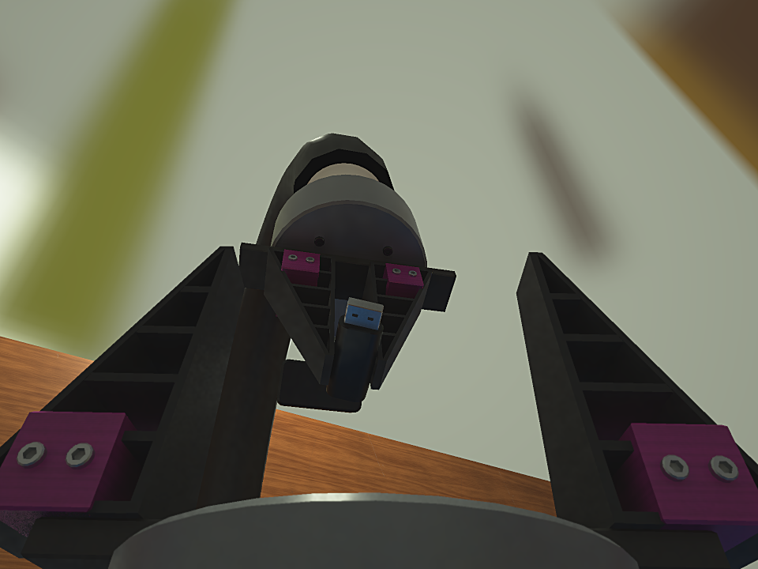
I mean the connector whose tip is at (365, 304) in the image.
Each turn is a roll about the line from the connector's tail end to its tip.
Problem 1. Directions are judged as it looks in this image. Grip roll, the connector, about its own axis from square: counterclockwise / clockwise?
Clockwise
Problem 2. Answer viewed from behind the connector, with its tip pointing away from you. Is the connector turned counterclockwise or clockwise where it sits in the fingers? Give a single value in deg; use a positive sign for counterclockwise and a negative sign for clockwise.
11
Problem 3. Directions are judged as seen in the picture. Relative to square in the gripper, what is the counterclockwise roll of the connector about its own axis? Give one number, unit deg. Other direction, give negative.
-11
